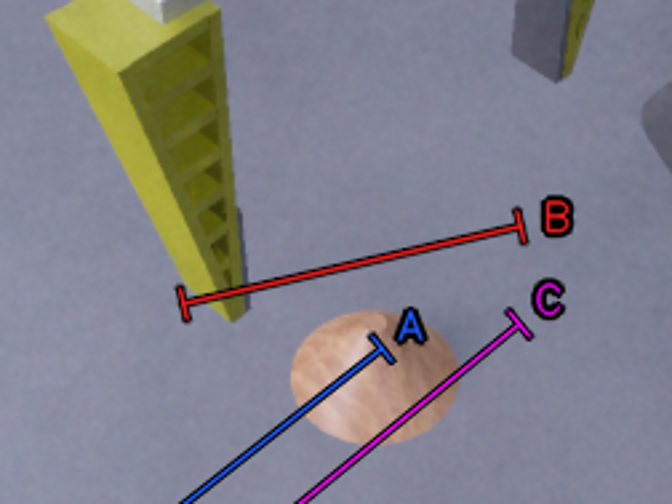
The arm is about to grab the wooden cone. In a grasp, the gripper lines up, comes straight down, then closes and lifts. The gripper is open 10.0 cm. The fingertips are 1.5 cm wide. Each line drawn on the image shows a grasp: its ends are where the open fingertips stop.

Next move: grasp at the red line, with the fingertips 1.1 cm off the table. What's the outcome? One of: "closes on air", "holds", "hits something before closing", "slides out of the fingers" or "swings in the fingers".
closes on air
